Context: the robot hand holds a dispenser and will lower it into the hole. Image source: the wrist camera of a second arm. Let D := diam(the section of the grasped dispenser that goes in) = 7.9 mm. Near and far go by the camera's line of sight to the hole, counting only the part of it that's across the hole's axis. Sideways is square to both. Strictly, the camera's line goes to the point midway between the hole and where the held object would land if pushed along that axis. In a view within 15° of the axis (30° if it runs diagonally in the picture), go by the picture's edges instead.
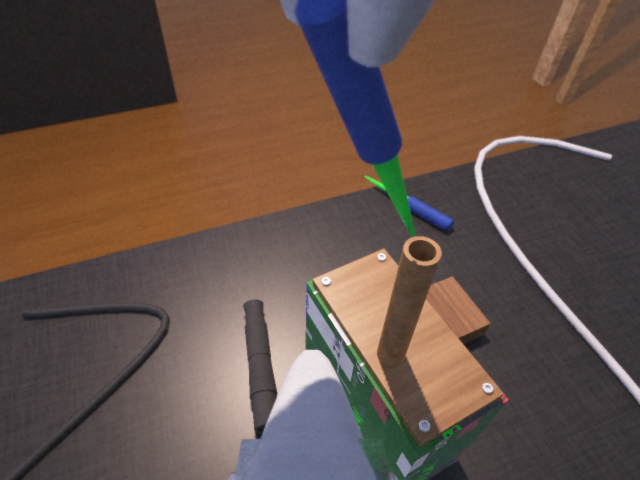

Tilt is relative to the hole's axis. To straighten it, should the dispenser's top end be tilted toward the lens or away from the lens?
Away from the lens, 19 degrees.
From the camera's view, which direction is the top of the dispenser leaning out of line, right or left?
Left
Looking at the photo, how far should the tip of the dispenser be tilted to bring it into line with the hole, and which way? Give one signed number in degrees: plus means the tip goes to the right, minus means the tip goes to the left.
-16°
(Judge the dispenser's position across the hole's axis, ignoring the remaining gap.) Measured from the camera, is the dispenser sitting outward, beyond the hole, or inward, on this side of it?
Inward
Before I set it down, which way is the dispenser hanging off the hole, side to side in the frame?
Left
